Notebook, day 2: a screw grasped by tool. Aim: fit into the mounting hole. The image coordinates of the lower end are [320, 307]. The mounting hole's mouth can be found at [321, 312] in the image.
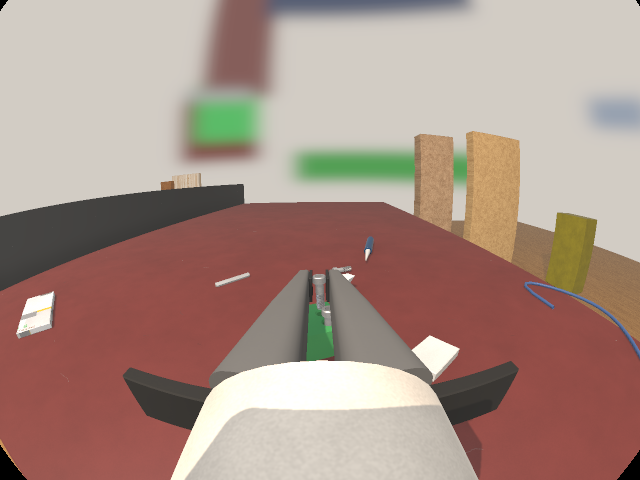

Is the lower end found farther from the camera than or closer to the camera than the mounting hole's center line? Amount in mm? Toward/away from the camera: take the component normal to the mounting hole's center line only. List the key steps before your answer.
Lower end at [320, 307], mounting hole at [321, 312]
Gap along the axis ≈ 4.3 mm
Pushed straight in, it lands at [321, 312]
Its miss has a component of 0.2 px closer to the camera
Scale that way ≈ 0.71 px/mm
Offset = 0.2 / 0.71 = 0.3 mm
Answer: closer, 0.3 mm

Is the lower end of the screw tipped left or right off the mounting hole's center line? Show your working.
Lower end at [320, 307]
20 mm back along its center line: [319, 282]
If it were straight, that would be at [320, 282]
The difference has a component of 1.4 px left
At about 1.47 px/mm, that's 1.4 / 1.47 = 1.0 mm
Its tail end leans asin(1.0 / 20) = 3° that way, so its lower end points right
Answer: right
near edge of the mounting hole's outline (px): [321, 315]
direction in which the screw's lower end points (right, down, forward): [0.06, 0.99, 0.16]
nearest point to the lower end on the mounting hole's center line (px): [321, 307]
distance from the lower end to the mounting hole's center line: 0.6 mm
